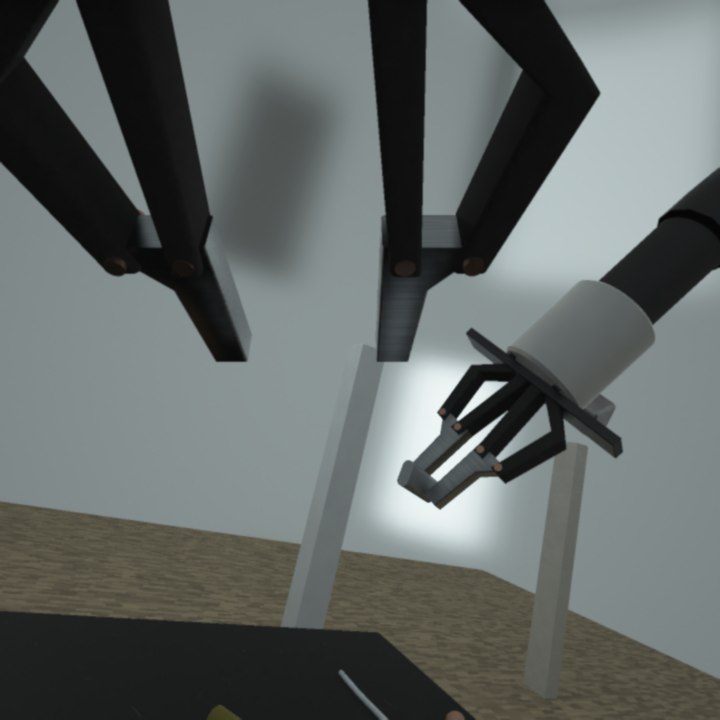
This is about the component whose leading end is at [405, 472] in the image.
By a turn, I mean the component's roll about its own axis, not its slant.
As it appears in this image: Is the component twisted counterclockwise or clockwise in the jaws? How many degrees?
29° counterclockwise
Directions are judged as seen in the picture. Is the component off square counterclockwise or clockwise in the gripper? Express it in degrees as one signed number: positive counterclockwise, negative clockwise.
29
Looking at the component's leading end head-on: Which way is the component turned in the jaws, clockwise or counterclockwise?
counterclockwise
